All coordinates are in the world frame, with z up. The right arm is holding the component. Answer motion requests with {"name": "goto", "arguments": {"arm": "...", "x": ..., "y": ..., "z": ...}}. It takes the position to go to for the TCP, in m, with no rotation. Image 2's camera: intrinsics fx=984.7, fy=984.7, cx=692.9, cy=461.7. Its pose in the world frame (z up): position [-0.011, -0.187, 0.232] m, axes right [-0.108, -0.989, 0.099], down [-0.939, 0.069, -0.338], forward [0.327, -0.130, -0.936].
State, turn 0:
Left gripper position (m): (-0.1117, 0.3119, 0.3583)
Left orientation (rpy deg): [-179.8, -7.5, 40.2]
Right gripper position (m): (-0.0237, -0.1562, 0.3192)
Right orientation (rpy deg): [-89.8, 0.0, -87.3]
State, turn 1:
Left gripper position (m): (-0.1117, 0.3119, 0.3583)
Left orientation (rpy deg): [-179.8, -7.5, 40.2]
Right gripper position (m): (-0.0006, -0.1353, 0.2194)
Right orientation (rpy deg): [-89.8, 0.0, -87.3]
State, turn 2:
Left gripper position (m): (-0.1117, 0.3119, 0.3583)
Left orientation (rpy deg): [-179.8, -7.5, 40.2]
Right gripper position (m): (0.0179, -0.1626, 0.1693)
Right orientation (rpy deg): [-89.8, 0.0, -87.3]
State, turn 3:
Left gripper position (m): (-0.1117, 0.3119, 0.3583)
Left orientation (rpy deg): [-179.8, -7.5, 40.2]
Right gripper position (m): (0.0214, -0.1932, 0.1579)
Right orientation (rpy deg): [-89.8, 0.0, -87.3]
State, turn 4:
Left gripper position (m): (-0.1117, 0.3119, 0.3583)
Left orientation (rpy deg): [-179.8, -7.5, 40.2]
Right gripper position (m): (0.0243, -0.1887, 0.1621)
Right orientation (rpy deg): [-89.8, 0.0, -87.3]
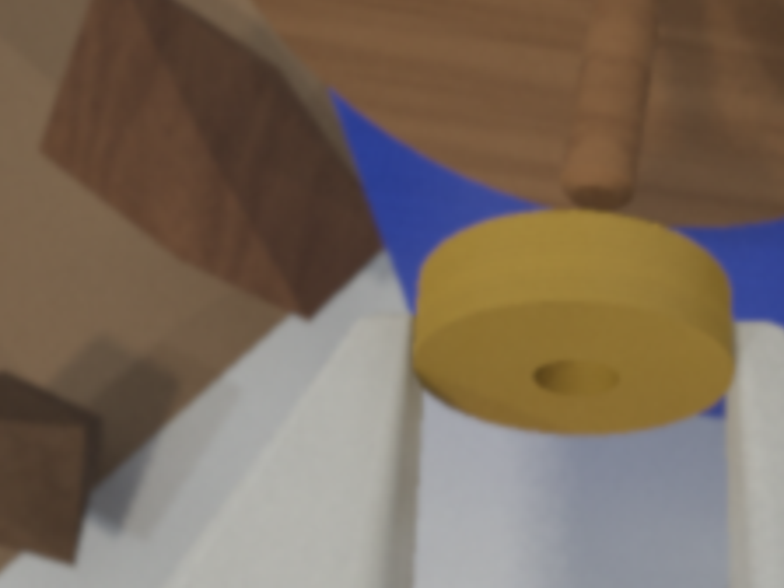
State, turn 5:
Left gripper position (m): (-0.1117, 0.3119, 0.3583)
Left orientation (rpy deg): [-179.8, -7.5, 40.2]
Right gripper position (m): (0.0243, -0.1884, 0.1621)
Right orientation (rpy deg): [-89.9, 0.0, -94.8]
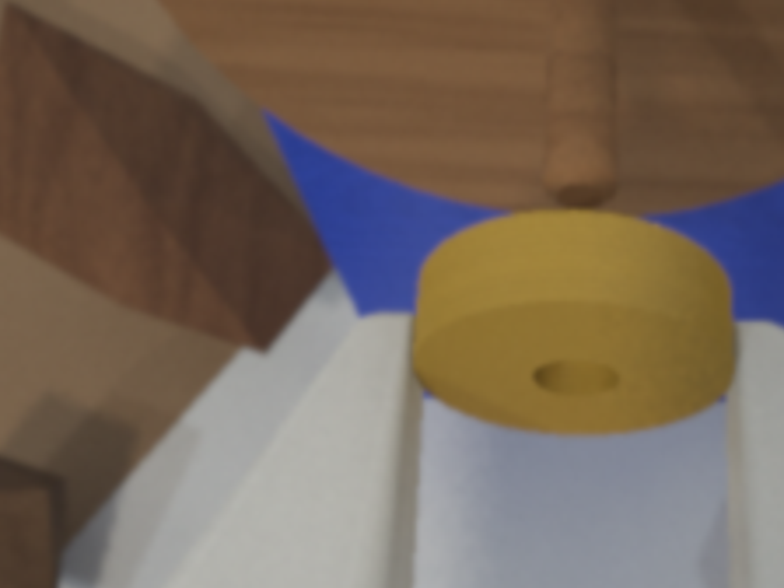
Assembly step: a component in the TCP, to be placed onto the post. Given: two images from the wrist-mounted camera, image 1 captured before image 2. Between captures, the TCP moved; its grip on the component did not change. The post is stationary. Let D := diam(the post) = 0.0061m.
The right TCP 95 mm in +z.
{"name": "goto", "arguments": {"arm": "right", "x": 0.0243, "y": -0.1884, "z": 0.2571}}
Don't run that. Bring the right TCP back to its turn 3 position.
{"name": "goto", "arguments": {"arm": "right", "x": 0.0214, "y": -0.1932, "z": 0.1579}}
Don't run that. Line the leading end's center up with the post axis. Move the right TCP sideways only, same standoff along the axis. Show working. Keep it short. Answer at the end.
Now at (0.0243, -0.1884, 0.1621)
Move by (0.0000, -0.0001, -0.0001)
x: 0.0243 + 0.0000 = 0.0243
y: -0.1884 - 0.0001 = -0.1885
z: 0.1621 - 0.0001 = 0.1620
So: {"name": "goto", "arguments": {"arm": "right", "x": 0.0243, "y": -0.1885, "z": 0.1620}}
